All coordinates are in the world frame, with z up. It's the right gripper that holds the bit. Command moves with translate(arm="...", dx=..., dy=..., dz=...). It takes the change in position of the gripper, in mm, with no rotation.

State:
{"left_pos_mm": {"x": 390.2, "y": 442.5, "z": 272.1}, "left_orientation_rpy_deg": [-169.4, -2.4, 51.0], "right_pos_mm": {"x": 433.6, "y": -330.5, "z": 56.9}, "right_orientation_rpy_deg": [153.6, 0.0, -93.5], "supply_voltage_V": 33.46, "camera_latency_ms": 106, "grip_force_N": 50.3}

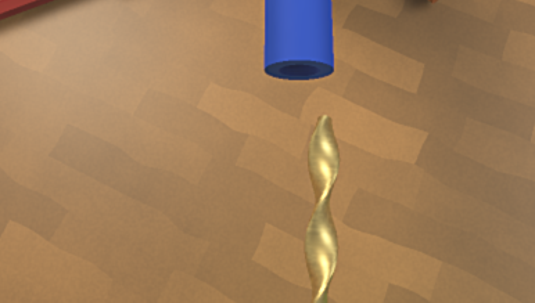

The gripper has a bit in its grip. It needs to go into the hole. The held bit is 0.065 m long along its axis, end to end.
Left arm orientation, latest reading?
[-169.4, -2.4, 51.0]

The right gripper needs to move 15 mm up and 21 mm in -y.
translate(arm="right", dx=0.0, dy=-21.0, dz=15.0)
